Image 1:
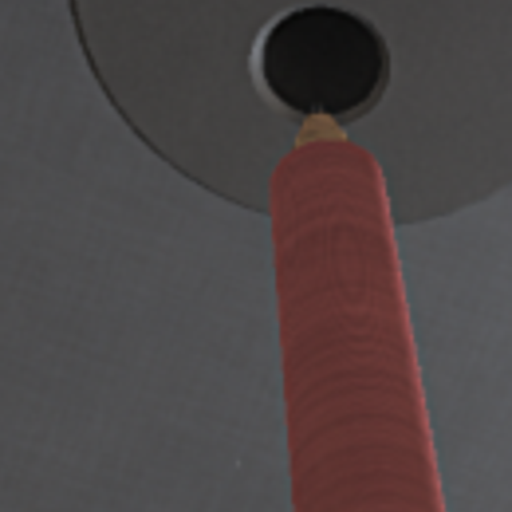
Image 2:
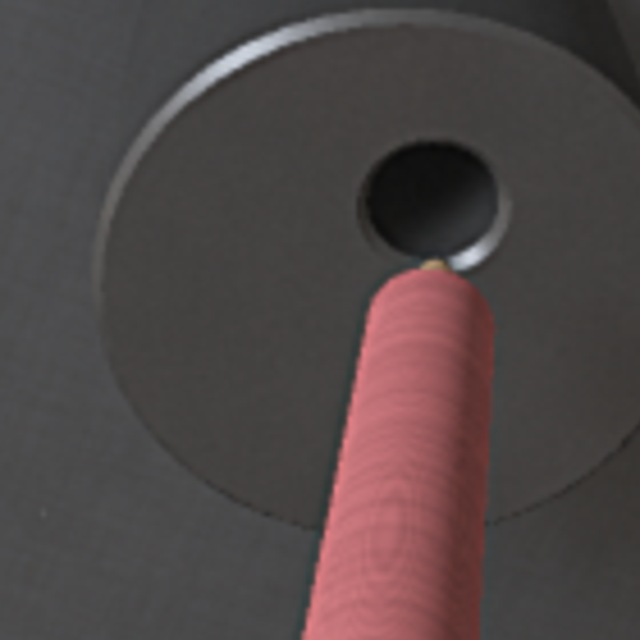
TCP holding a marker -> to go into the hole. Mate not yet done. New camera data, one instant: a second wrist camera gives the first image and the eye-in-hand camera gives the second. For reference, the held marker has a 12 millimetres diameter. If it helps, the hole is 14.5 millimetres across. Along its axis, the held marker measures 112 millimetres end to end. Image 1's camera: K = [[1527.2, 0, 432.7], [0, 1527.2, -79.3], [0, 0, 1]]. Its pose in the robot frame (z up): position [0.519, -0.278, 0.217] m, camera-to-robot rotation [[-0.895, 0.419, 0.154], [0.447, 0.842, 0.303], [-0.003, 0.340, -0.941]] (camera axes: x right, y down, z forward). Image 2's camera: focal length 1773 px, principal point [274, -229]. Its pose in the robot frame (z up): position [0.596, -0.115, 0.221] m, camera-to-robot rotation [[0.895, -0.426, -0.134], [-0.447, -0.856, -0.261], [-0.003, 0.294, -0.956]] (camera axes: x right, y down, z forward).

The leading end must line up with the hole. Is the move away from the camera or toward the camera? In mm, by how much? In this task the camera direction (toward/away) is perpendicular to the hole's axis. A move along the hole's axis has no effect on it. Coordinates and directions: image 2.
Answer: 0 mm

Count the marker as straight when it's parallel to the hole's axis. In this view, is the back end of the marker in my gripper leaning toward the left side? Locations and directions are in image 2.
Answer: Yes

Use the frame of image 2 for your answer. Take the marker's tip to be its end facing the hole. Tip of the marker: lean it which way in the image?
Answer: Left

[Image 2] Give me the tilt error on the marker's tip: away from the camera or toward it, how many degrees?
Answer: Away from the camera, 9°

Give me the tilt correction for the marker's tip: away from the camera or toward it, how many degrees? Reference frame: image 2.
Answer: Toward the camera, 9°

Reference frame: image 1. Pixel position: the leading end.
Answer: [316, 108]

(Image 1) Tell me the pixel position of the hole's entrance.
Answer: [320, 66]

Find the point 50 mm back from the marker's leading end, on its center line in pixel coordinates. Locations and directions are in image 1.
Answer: [359, 441]

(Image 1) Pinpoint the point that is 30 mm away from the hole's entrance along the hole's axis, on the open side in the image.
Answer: [299, 193]

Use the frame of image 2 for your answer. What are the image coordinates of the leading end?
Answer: [439, 261]

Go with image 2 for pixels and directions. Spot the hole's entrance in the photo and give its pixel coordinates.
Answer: [433, 207]

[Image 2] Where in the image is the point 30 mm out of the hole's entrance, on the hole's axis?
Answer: [460, 379]

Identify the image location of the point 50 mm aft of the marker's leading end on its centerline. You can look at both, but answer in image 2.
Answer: [403, 550]

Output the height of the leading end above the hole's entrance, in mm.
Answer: 11 mm

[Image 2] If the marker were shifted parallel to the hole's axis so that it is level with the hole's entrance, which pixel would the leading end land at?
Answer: [431, 206]

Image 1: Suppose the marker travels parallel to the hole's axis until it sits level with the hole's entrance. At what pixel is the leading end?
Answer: [323, 67]
